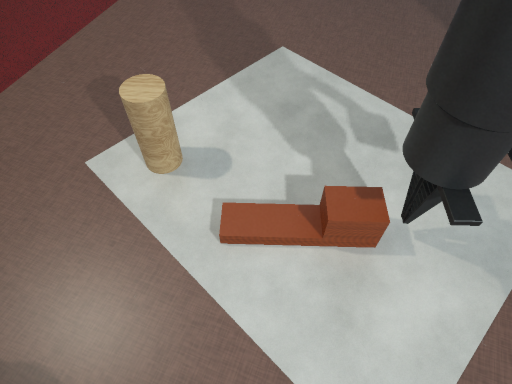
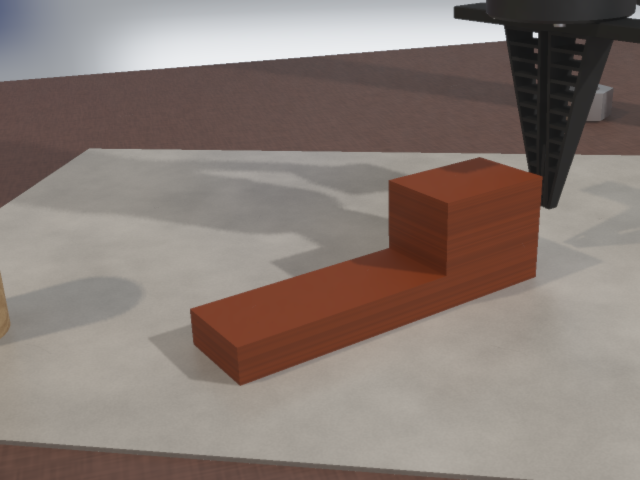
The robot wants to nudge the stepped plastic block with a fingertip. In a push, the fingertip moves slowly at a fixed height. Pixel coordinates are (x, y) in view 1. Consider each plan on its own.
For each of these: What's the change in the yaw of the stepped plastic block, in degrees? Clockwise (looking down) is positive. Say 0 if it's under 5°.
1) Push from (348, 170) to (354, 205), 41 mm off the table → 15
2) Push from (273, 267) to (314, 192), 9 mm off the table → 55
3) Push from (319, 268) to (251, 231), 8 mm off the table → 10
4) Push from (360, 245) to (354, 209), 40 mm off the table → -15
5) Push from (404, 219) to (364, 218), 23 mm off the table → 0
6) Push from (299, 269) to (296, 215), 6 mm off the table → 32
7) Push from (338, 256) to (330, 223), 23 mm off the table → -11
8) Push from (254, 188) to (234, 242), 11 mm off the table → -26
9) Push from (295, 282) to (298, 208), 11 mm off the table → 35
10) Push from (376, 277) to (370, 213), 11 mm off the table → -30
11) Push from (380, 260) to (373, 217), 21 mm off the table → -21
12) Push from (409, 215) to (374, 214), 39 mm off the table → 0
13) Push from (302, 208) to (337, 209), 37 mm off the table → 0
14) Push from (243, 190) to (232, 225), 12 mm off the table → -16
